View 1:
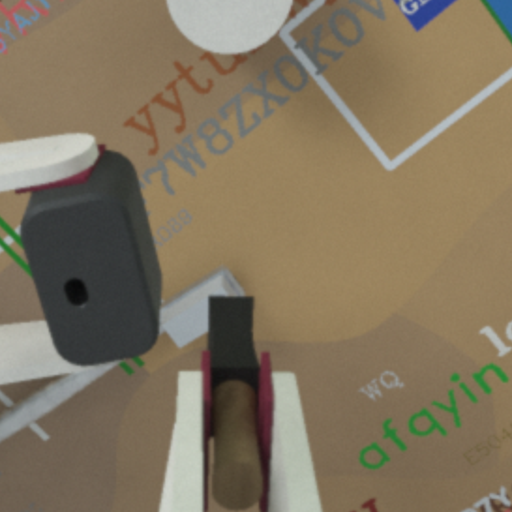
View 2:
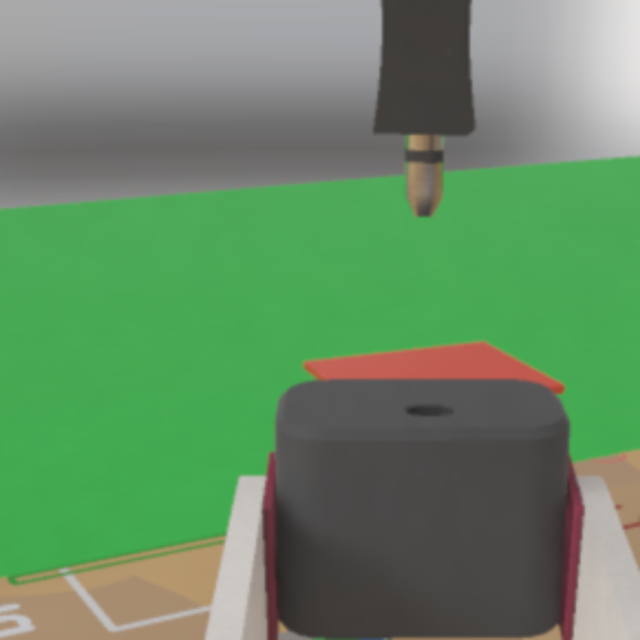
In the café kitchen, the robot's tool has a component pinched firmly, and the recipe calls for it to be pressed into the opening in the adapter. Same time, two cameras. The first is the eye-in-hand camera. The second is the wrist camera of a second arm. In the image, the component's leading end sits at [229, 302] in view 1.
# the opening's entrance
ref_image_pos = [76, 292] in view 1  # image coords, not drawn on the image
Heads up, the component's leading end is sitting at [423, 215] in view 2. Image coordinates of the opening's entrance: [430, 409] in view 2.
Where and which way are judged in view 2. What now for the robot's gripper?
Roll the component 13° counterclockwise, as seen from its tail end. Shift the component 1 mm right and 32 mm toward the camera. Then guide it straight in.
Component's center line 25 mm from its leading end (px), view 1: [231, 363]
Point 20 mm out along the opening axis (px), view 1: [67, 335]
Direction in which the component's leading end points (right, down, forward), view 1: [0.02, -0.50, 0.86]
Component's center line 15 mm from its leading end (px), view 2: [425, 106]
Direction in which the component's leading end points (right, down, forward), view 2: [0.00, 0.92, 0.39]
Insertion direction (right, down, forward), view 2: [0.00, 0.92, 0.39]
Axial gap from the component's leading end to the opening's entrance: 19 mm
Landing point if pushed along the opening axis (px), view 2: [421, 343]
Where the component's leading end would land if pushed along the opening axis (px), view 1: [227, 263]
